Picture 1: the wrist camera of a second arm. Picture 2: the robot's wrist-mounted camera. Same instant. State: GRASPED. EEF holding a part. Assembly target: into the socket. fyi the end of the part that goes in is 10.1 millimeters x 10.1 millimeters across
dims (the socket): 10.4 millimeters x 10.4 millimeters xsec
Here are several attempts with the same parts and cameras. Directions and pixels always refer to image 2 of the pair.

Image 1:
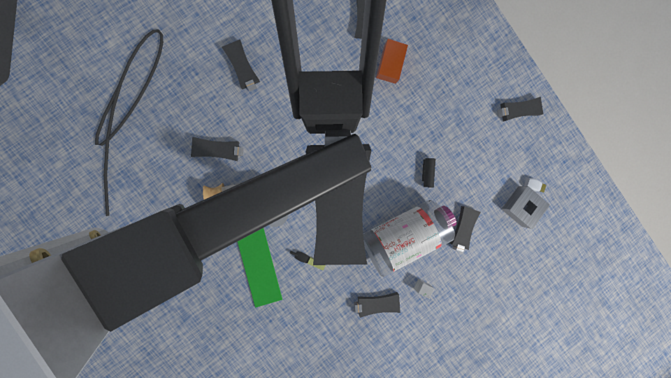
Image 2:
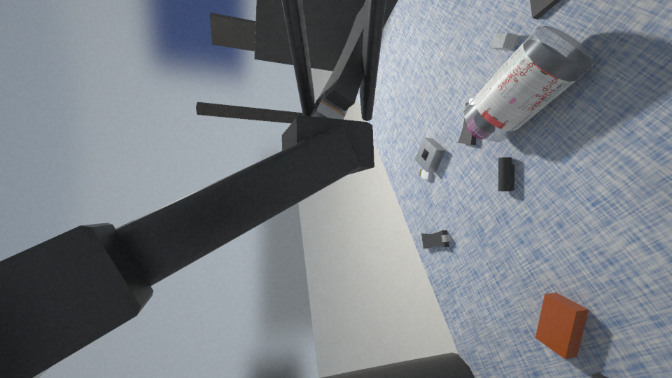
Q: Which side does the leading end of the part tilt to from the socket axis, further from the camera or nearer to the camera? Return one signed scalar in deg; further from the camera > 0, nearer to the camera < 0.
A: -10

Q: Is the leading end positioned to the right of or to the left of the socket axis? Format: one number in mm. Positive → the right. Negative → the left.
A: -1

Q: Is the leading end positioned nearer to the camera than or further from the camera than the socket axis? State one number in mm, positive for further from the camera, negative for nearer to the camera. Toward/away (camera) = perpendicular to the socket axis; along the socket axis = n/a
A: 3

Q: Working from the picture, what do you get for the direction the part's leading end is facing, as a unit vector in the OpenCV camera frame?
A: [-0.38, 0.89, -0.25]

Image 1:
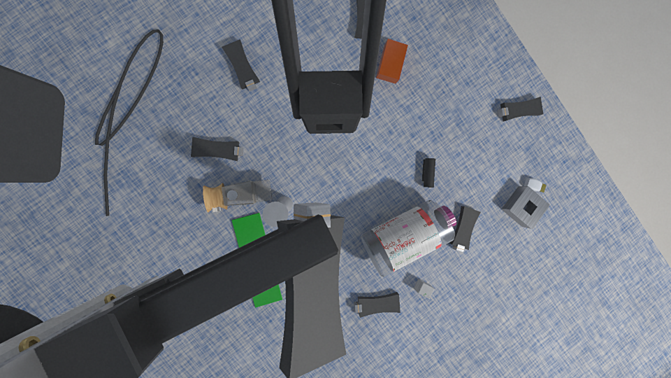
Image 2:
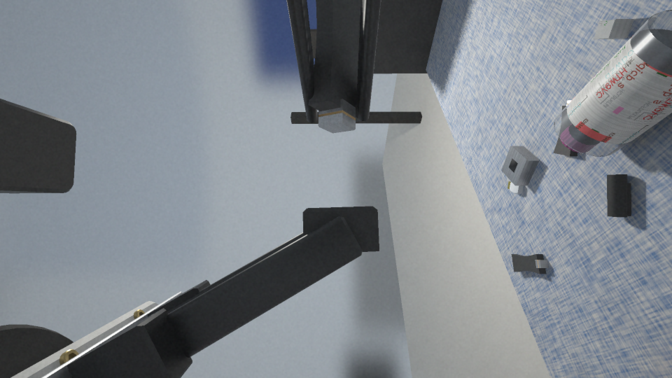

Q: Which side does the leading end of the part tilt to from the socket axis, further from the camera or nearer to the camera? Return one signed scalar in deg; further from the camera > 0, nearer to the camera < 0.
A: 0

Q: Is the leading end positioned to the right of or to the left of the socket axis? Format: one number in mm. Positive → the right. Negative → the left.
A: 1

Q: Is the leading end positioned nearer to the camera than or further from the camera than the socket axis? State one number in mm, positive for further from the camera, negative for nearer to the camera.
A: -7

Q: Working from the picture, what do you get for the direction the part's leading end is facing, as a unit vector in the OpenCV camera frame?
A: [-0.01, 1.00, -0.08]
